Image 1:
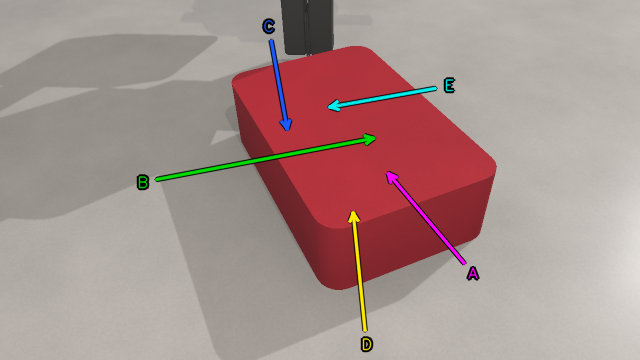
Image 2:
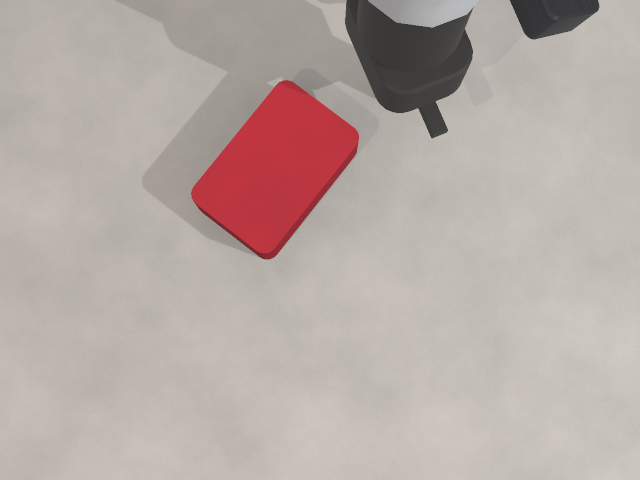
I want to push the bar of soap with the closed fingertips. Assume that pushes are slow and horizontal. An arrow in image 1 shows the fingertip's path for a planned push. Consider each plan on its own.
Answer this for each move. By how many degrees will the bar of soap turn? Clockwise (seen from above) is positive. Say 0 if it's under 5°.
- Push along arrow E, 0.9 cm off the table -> -29
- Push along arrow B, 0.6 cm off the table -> 42
